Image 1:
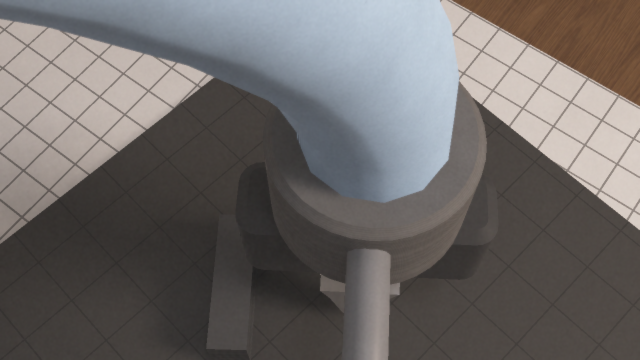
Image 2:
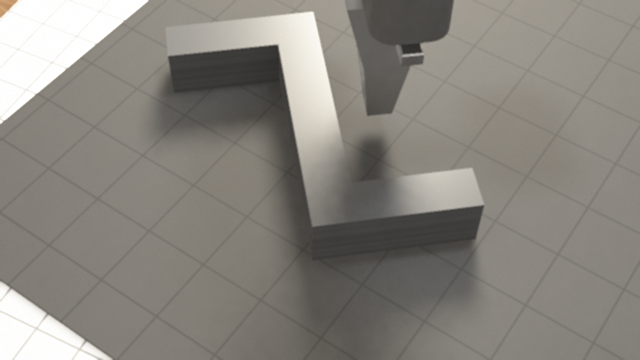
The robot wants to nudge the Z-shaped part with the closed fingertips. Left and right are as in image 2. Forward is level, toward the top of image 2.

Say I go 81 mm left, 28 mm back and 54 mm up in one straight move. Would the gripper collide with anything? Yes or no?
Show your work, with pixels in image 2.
Path of the gripper's tip: [377, 107] to [190, 67]
Height above the table: 11 mm to 65 mm
After 21 mm, a finger hits the Z-shaped part at [333, 105].
Answer: Yes
